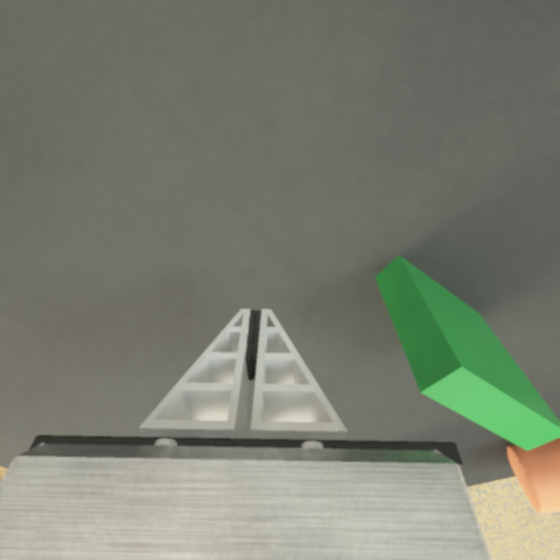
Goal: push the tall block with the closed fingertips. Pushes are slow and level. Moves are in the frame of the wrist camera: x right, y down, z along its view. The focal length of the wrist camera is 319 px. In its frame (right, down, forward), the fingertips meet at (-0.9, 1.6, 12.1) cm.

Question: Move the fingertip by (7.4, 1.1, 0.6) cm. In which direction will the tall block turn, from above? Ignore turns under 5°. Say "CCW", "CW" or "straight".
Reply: CW
